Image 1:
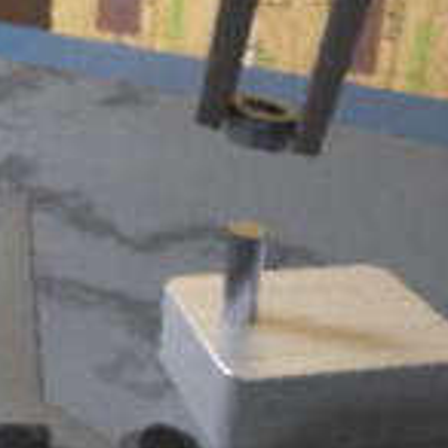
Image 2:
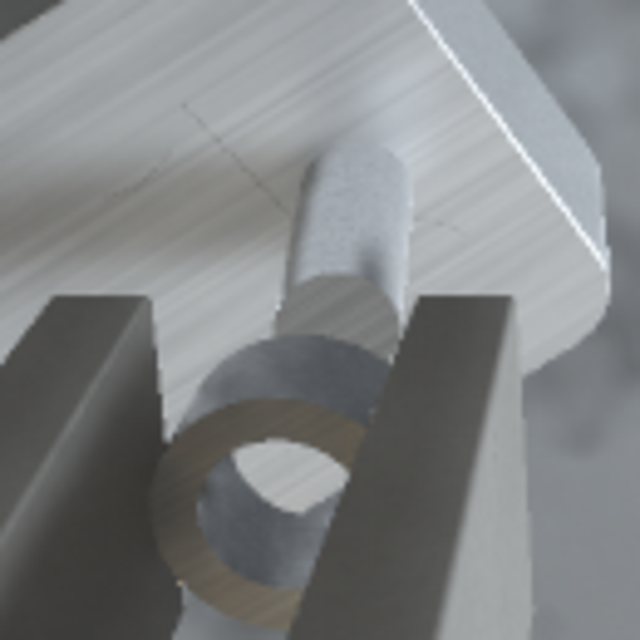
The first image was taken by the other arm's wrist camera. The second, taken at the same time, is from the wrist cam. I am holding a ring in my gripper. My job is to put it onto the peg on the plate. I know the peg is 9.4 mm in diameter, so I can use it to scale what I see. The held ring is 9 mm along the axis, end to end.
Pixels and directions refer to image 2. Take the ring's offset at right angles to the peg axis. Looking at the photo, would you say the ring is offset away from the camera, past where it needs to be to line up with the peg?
No

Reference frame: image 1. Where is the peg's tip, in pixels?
(248, 229)

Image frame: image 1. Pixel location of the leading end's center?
(255, 139)

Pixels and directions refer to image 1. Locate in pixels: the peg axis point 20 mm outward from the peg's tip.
(257, 156)

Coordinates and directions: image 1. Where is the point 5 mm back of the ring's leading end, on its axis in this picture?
(261, 120)

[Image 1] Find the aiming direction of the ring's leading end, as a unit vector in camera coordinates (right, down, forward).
[-0.18, 0.93, 0.31]

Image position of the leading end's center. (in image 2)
(312, 445)

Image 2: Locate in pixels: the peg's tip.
(337, 329)

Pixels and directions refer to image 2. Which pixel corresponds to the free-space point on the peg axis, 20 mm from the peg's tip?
(317, 464)

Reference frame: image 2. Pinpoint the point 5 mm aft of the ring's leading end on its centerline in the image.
(295, 485)

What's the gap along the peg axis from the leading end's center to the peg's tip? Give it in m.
0.0264 m

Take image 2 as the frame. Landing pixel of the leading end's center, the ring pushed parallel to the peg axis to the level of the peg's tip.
(339, 268)

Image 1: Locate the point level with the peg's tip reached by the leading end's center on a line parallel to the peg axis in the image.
(244, 237)
